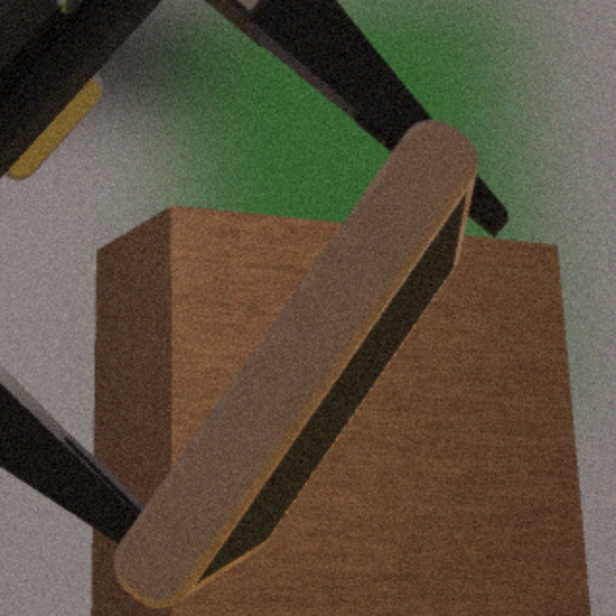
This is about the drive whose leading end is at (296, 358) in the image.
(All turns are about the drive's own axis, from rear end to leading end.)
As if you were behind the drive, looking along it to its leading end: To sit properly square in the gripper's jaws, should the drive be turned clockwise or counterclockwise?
Counterclockwise

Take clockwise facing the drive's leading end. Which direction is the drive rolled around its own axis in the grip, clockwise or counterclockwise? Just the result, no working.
Counterclockwise
